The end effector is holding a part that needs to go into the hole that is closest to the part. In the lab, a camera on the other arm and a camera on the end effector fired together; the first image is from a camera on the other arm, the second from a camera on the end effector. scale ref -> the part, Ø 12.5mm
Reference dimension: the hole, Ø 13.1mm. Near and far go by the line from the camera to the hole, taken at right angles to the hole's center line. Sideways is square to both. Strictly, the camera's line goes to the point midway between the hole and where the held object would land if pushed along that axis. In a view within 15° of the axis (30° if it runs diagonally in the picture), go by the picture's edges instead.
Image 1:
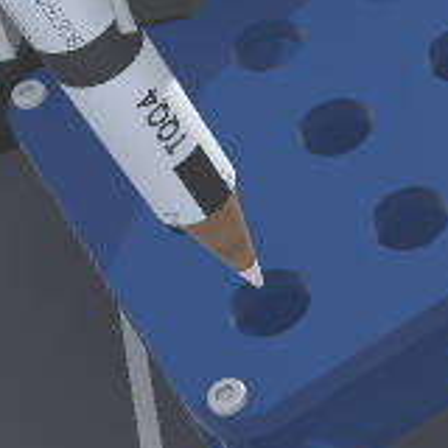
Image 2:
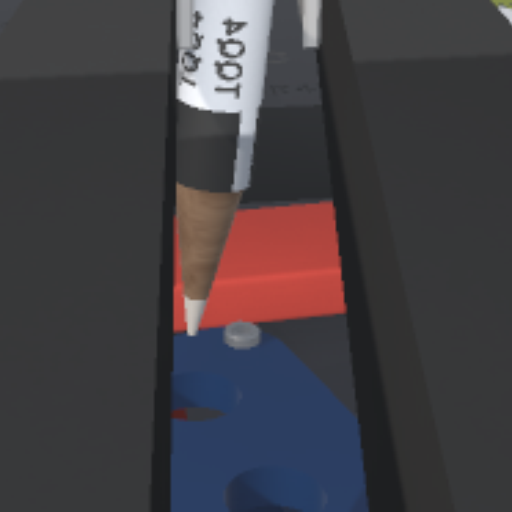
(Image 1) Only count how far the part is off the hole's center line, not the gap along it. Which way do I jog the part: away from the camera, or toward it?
away
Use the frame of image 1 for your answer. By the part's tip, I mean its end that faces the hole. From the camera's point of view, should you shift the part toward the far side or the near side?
The far side
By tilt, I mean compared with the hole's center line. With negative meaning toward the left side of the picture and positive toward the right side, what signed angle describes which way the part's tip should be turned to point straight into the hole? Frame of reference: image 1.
-6°
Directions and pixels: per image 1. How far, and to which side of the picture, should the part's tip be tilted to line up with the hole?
6° to the left
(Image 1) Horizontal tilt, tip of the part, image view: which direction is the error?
Right
